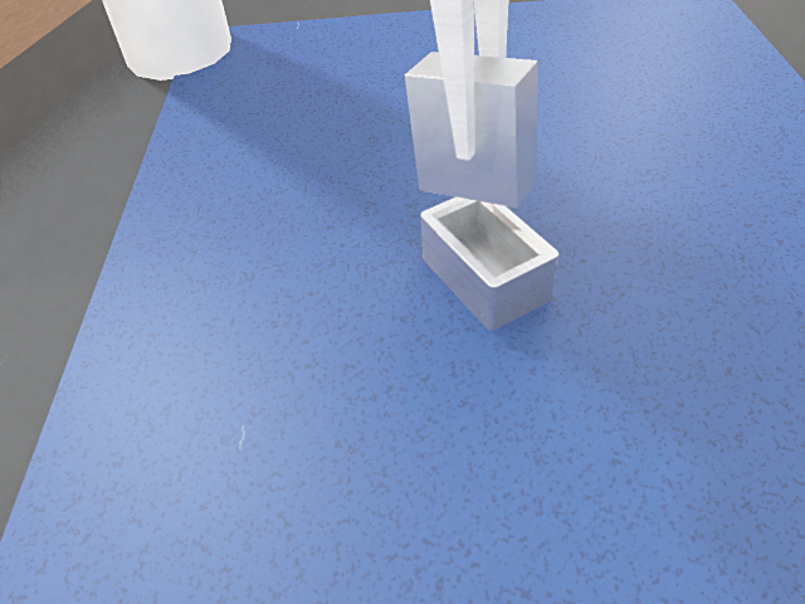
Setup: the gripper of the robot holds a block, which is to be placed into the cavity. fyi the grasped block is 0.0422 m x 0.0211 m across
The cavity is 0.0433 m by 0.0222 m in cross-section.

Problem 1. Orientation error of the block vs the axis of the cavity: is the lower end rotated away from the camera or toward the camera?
Toward
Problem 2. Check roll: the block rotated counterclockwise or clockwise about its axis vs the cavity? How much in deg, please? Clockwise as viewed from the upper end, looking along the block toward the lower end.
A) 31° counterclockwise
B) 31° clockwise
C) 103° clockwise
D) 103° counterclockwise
A
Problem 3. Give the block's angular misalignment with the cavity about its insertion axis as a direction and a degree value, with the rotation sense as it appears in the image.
anticlockwise 31 deg
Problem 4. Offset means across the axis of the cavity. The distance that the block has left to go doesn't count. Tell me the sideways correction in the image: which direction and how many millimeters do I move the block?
Right, 4 mm
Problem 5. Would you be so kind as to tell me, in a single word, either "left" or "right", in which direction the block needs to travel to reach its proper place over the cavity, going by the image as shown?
right
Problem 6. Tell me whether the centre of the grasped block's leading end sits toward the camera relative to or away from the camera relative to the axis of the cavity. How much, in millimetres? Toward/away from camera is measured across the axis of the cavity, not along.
Away, 4 mm
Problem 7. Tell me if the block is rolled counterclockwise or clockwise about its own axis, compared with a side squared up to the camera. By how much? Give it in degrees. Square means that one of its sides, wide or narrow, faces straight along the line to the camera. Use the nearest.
Clockwise, 26°
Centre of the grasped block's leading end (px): (477, 185)
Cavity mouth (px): (486, 232)
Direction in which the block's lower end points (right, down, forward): [0.13, 0.75, 0.65]
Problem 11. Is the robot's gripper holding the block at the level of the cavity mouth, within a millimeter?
No
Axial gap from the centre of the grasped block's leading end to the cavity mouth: 22 mm
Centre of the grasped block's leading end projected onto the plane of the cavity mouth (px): (476, 226)
